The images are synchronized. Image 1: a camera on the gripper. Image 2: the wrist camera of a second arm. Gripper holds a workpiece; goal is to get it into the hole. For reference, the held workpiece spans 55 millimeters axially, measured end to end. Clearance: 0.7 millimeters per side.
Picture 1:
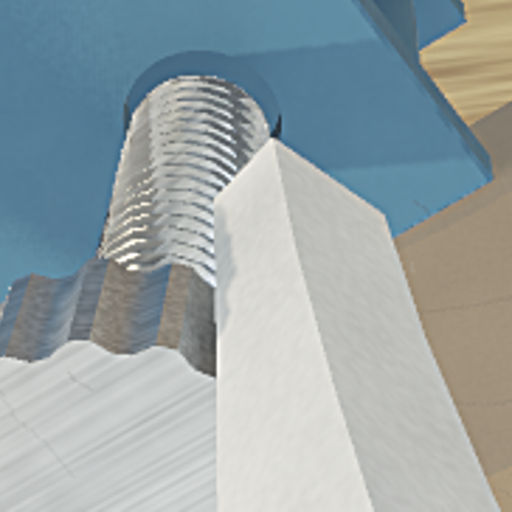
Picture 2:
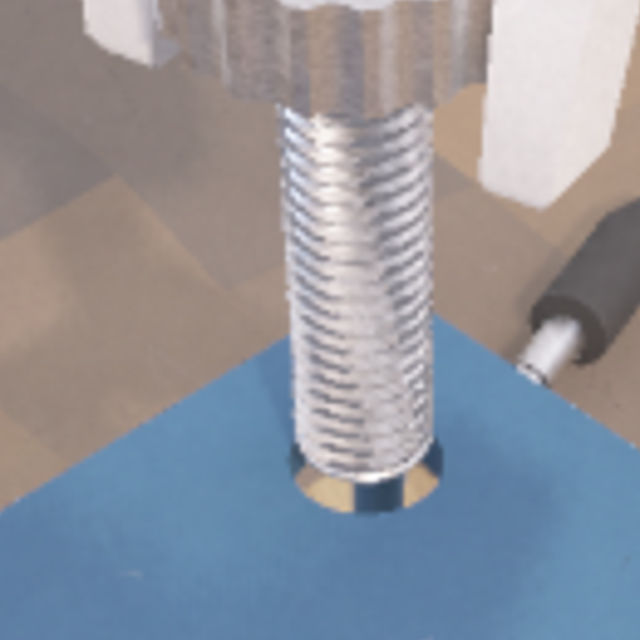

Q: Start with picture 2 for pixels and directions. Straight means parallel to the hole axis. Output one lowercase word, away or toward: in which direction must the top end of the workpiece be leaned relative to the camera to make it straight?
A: away
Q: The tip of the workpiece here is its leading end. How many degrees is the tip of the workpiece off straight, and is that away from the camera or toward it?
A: 2°, away from the camera
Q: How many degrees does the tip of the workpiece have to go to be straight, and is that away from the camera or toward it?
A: 2°, toward the camera
